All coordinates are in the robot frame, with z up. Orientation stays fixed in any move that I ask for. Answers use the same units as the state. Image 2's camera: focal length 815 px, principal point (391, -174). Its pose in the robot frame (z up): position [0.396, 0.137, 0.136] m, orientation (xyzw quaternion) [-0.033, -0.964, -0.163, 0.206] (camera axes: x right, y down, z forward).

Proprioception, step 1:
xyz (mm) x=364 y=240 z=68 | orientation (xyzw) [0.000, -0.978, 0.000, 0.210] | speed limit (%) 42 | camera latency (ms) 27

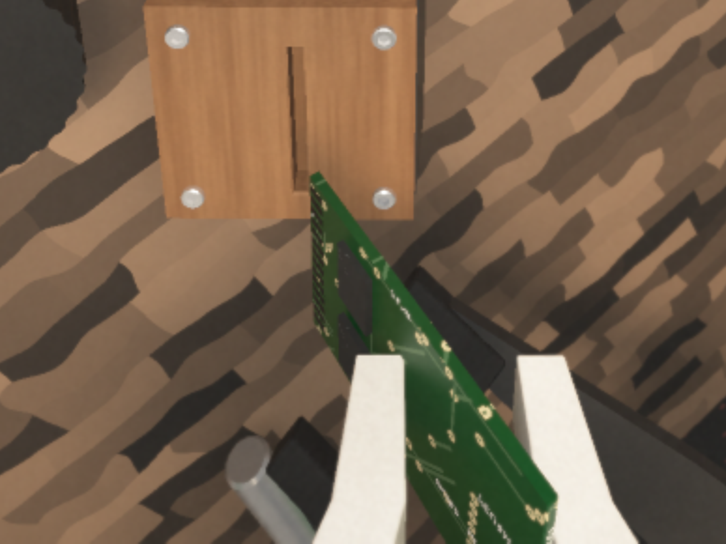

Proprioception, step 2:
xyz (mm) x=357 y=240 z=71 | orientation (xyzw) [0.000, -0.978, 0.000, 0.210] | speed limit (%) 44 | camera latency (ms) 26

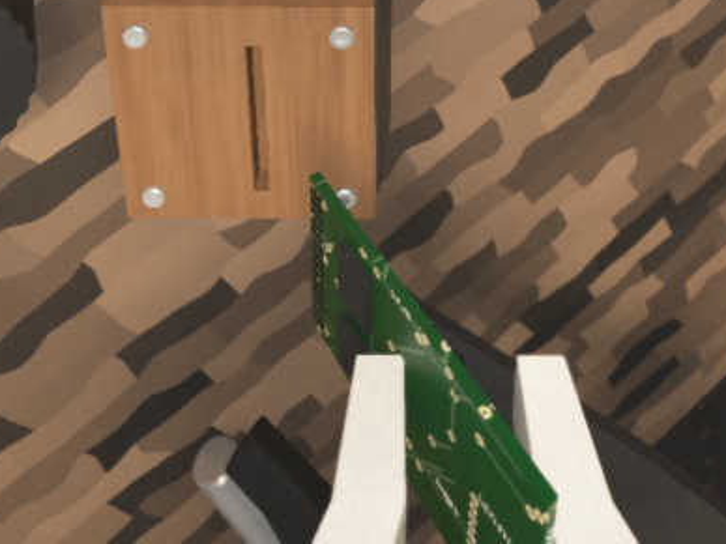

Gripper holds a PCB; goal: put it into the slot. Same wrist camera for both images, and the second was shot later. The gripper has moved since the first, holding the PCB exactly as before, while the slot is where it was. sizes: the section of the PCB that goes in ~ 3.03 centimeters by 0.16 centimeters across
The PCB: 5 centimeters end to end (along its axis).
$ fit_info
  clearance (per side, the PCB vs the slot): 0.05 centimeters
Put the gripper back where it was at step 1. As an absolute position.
x=364 y=240 z=68
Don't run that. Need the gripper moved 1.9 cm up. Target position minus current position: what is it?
x=0 y=0 z=19
